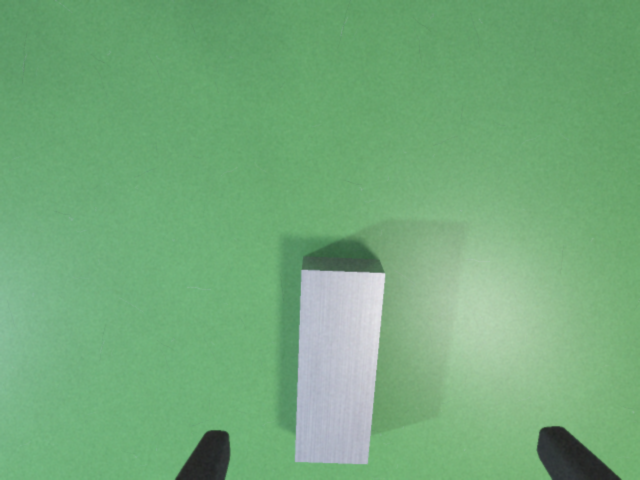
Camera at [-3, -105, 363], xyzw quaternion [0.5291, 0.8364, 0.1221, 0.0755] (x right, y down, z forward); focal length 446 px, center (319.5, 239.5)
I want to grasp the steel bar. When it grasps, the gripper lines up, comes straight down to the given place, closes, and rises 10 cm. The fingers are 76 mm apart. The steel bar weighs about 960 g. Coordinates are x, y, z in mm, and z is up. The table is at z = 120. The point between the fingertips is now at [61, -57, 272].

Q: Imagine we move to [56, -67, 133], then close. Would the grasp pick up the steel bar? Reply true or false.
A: false

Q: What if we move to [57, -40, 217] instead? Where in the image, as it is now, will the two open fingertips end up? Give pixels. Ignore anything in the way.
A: [306, 342] and [513, 340]

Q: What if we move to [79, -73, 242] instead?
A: [179, 398] and [419, 395]
